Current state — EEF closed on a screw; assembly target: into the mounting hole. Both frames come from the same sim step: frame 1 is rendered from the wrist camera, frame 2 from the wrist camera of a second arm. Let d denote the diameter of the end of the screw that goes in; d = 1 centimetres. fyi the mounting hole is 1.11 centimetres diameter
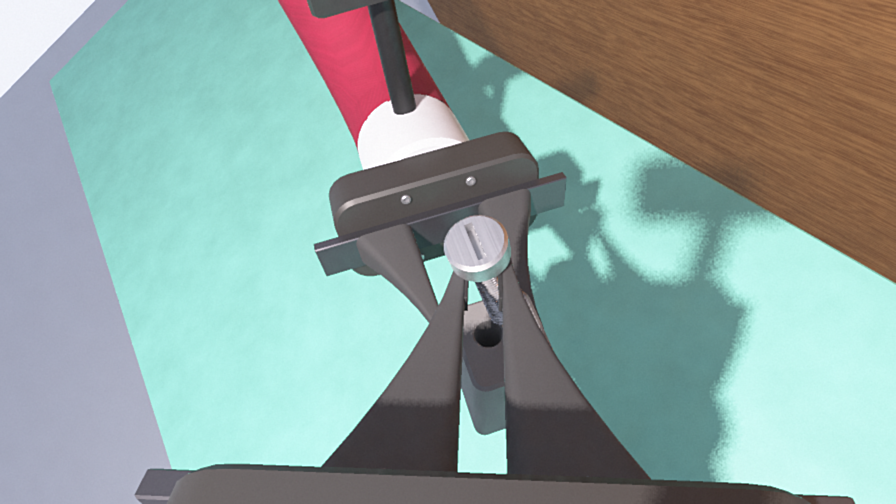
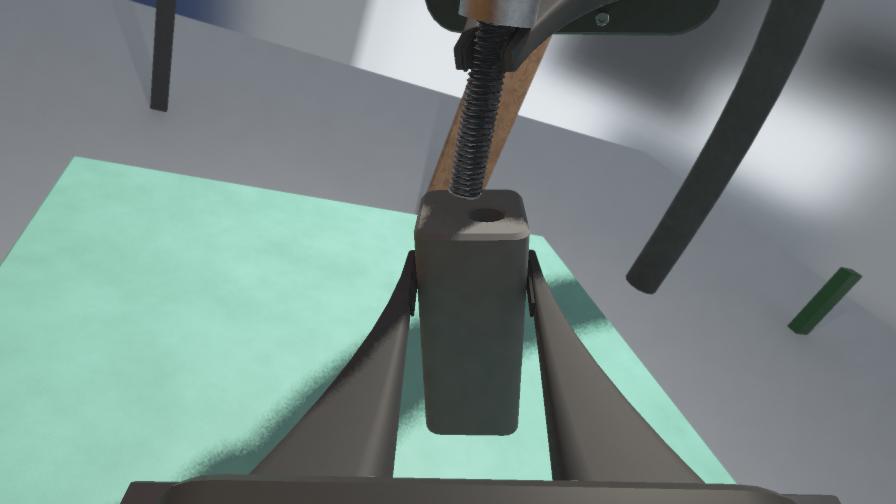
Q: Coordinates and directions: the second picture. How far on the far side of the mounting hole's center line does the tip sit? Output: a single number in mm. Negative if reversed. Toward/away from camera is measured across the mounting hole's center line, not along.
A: -3.1
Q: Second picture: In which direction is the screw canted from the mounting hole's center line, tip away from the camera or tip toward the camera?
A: Away
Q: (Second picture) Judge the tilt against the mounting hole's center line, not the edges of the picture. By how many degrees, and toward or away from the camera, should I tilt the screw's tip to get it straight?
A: 2 degrees, toward the camera.
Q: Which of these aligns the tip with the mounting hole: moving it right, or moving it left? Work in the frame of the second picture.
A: Right
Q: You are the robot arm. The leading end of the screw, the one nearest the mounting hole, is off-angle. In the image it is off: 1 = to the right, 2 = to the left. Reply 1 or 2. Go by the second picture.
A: 2
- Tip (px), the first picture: (501, 313)
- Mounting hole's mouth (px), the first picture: (488, 333)
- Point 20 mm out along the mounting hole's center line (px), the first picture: (488, 312)
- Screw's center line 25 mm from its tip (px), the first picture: (491, 284)
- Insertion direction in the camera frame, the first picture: [0.06, 0.52, 0.85]
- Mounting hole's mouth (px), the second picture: (486, 213)
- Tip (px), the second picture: (464, 193)
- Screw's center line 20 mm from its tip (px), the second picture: (476, 126)
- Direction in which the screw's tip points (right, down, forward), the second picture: [-0.15, 0.85, 0.51]
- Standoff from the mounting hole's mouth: 8.0 mm
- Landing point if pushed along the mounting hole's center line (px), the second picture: (464, 217)
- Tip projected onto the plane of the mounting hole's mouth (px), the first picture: (501, 321)
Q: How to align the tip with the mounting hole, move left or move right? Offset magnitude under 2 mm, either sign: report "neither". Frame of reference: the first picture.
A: Left
